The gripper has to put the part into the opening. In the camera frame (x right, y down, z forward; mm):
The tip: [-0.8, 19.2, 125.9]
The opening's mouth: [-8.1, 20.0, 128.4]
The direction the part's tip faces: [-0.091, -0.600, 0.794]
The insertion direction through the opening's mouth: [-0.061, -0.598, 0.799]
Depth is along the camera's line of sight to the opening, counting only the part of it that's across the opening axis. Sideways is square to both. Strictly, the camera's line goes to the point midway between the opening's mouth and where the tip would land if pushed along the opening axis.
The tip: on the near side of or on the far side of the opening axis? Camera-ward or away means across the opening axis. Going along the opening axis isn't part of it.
near side
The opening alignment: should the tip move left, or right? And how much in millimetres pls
left, 7.2 mm
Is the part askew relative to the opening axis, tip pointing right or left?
left
